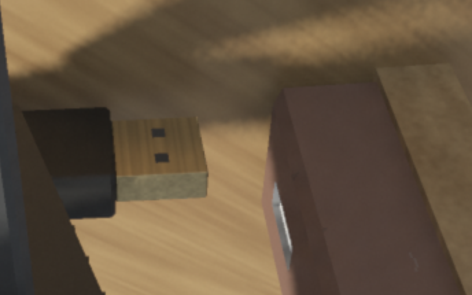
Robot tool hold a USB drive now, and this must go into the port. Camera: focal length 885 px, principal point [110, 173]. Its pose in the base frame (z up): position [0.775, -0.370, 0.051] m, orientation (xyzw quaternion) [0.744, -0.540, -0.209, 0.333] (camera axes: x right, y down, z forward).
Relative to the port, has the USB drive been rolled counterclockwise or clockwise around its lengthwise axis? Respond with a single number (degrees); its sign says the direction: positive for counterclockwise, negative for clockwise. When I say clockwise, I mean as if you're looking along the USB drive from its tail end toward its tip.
5
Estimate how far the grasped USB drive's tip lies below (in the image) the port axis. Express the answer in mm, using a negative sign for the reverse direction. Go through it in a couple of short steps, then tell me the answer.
Tip at [202, 156], port at [281, 225]
Gap along the axis ≈ 10.9 mm
Pushed straight in, it lands at [283, 150]
Its miss has a component of 74.7 px toward the top of the picture
Scale that way ≈ 7.3 px/mm
Offset = 74.7 / 7.3 = 10.2 mm
Answer: -10.2
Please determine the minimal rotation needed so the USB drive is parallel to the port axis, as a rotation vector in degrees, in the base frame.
[0, 0, 1]
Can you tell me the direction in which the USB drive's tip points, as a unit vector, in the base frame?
[0.35, -0.94, 0.00]
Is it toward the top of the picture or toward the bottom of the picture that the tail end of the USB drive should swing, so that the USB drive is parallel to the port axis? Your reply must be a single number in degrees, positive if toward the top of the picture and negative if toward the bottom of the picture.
-1
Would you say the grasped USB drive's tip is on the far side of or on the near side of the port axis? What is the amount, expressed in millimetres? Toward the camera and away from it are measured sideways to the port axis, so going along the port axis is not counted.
5.1 mm to the near side
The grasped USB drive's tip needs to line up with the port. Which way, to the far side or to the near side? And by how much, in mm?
5.1 mm to the far side
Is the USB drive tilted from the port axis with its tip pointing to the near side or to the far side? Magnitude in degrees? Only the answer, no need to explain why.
1° to the far side
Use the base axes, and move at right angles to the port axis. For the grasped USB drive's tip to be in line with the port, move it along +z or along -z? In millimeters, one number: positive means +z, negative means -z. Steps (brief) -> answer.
Move toward the bottom of the picture ≈ 10.2 mm, along [-0.62, -0.25, 0.74]
Move to the far side ≈ 5.1 mm, along [-0.69, -0.28, -0.67]
z: 10.2 × 0.74 + 5.1 × -0.67 = 4.1 mm
Answer: 4.1
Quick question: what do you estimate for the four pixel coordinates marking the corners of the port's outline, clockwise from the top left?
[275, 179], [292, 249], [288, 273], [271, 204]
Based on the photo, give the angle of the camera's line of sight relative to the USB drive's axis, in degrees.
83
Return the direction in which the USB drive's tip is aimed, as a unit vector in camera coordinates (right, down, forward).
[1.00, -0.05, 0.02]
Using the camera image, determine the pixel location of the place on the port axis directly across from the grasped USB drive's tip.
[203, 231]
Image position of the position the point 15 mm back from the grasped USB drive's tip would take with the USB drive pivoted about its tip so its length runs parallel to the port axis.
[90, 163]
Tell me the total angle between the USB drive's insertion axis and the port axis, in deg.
1
